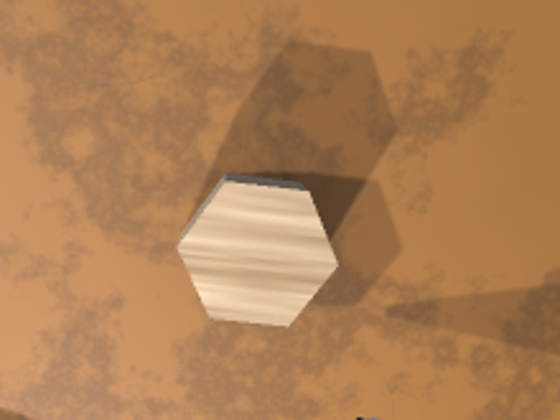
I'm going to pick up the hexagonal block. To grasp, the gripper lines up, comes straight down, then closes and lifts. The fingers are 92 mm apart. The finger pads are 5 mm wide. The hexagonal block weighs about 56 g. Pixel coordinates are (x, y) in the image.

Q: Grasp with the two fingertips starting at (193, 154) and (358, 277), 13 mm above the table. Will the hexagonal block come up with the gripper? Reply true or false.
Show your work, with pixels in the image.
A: Way in: clear.
The fingers overlap it by 18 mm from their tips.
Width at the pads: 58 mm
Once gripped, the pads press on it head-on.
Weight: about 56 g
Center of mass: (256, 247), 16 mm horizontally from the middle of where it's gripped
The pads can hold that.
Answer: true
